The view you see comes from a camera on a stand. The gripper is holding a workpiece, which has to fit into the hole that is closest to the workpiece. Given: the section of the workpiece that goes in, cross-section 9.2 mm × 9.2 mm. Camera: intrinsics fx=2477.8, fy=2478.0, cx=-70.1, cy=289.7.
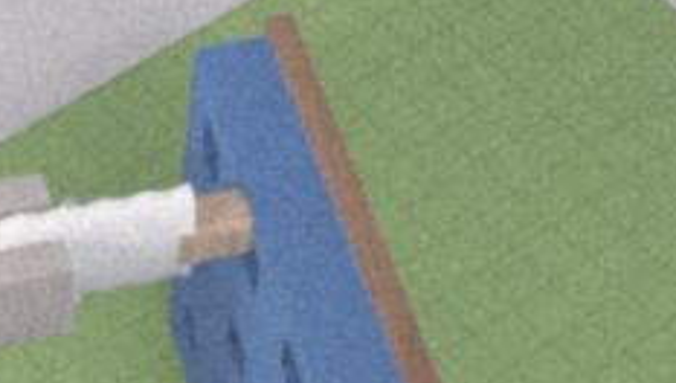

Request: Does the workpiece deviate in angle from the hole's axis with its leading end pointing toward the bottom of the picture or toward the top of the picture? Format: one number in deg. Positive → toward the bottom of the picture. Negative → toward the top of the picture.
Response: 0
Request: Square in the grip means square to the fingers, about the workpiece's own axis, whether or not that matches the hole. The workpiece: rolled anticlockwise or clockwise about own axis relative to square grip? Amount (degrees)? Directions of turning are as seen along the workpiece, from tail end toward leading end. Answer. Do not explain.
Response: 7 deg clockwise
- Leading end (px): (244, 220)
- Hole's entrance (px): (249, 259)
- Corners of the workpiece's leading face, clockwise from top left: (239, 185), (253, 222), (249, 254), (235, 217)
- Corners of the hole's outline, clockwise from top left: (243, 219), (259, 264), (254, 300), (238, 255)
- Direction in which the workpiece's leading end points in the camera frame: [0.98, -0.18, 0.11]
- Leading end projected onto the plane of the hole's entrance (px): (245, 219)
